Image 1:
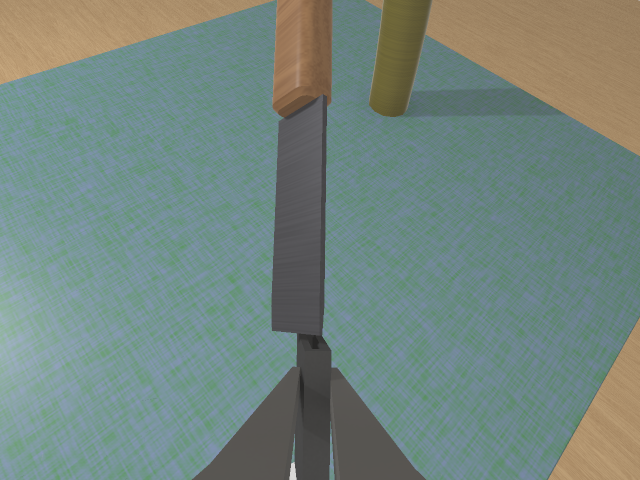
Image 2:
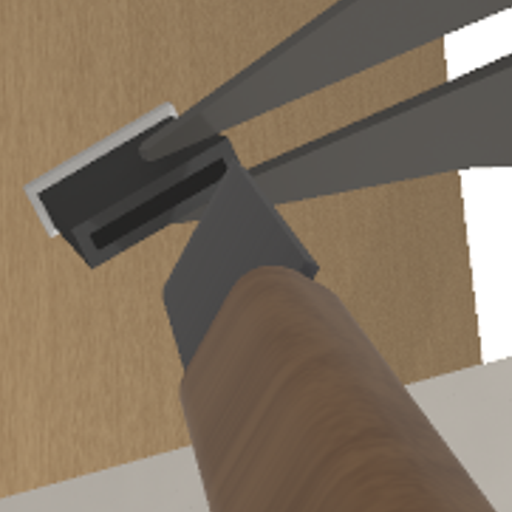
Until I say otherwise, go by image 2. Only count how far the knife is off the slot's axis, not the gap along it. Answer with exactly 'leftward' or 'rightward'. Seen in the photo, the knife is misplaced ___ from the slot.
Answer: rightward
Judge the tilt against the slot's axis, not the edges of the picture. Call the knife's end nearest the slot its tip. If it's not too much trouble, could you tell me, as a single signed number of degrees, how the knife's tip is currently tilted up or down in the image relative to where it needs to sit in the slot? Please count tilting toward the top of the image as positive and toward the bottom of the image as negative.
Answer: +3°
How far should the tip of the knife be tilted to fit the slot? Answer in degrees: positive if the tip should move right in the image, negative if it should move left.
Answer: -7°
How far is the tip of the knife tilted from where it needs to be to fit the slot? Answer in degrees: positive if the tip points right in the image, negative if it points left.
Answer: +7°
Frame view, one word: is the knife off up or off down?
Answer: down
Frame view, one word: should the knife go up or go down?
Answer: up
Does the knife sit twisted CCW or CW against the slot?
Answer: It sits twisted 35° CCW.
